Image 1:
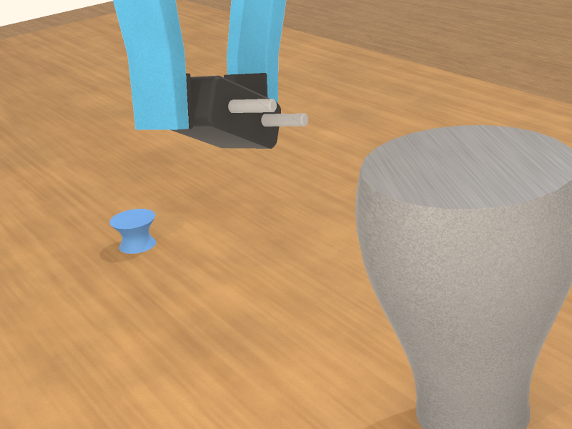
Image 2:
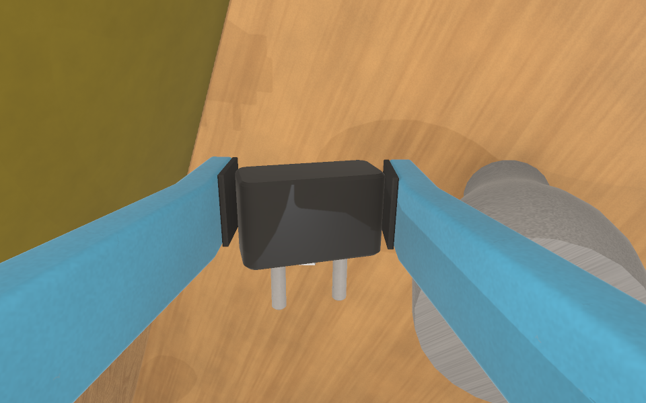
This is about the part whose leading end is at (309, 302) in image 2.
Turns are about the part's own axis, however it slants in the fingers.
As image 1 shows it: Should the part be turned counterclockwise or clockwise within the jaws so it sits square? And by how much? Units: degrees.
Counterclockwise, 17 deg

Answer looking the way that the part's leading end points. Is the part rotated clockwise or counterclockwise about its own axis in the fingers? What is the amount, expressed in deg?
Counterclockwise, 17 deg

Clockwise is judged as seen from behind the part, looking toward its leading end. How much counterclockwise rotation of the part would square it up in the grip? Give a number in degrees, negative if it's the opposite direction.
-17

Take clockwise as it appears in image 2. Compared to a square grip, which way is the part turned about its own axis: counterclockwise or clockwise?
Counterclockwise

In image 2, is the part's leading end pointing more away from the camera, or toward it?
Away
